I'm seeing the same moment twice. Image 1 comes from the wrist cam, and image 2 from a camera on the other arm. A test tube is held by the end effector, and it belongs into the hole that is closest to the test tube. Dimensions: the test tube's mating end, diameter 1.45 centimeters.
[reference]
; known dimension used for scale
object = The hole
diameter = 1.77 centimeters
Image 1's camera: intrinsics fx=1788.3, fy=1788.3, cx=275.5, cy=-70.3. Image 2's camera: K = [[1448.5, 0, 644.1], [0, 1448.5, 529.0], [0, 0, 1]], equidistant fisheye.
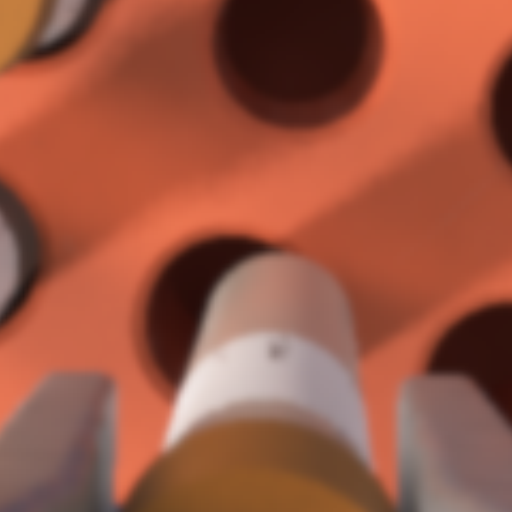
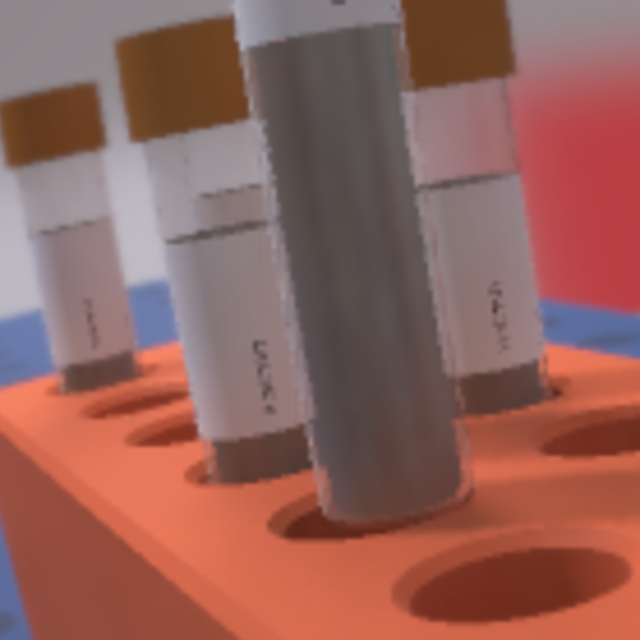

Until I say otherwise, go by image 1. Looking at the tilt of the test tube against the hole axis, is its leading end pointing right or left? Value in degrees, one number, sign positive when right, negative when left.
1.0

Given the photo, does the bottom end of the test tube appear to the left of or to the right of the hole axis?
Right

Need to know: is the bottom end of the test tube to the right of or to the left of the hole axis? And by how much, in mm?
Right, 4.8 mm
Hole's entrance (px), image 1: [231, 324]
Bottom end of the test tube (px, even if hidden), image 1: [279, 324]
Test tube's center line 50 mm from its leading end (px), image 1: [268, 452]
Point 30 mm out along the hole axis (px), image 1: [222, 396]
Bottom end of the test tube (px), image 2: [401, 507]
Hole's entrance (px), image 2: [370, 504]
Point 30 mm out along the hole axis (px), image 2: [314, 191]
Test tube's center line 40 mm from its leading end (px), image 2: [327, 73]
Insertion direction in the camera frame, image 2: [0.13, 0.94, 0.32]
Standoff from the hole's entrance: 0.3 mm
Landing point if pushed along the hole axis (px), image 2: [401, 510]
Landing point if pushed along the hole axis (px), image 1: [279, 324]
